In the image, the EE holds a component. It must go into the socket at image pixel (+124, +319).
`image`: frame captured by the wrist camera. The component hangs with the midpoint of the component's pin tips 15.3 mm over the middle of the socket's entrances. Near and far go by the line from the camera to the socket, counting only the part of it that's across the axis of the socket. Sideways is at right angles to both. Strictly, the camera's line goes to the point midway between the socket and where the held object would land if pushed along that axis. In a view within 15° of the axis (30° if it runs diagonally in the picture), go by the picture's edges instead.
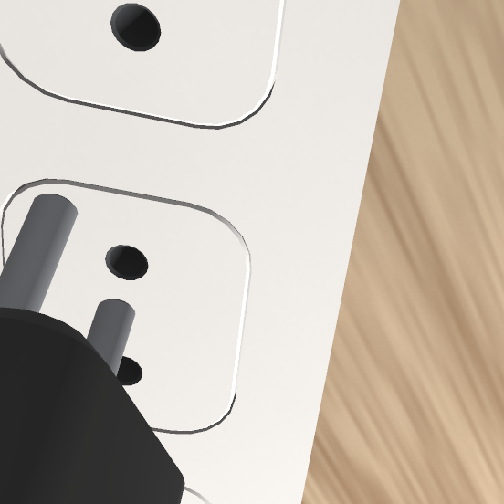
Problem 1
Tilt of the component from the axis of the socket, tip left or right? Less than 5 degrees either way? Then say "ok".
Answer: left
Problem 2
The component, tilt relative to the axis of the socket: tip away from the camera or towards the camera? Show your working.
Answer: Tip at [89, 259]
20 mm back along its center line: [31, 420]
If it were straight, that would be at [15, 370]
The difference has a component of 50.7 px away from the camera
At about 7.7 px/mm, that's 50.7 / 7.7 = 6.6 mm
Its rear end leans asin(6.6 / 20) = 19° that way, so its tip points towards the camera
=> towards
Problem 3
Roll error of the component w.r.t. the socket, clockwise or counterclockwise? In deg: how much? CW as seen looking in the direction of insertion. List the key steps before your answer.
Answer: Across its tip, its midline runs from [71, 259] to [108, 259]
Matched to the socket, that would run from [70, 256] to [109, 262]
So it's rolled about 14° counterclockwise
=> 14 degrees counterclockwise
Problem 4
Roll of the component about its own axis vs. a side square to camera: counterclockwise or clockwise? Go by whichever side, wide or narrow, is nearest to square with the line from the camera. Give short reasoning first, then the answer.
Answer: Across its tip, its midline runs from [71, 259] to [108, 259]
Square to the camera, that would run from [70, 253] to [108, 265]
So it's rolled about 30° counterclockwise
=> counterclockwise
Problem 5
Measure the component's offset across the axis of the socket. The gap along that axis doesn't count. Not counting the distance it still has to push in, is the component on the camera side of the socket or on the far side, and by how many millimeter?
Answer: On the camera side, 18.2 mm.
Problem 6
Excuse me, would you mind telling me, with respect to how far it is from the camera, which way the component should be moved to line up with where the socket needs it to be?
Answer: Farther from the camera
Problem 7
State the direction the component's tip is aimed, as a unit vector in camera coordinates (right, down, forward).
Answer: [0.02, -0.80, 0.60]
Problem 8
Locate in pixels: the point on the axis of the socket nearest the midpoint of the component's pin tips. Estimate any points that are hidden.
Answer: [86, 389]
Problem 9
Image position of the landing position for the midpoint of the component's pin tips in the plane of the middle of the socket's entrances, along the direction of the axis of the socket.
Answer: [131, 198]
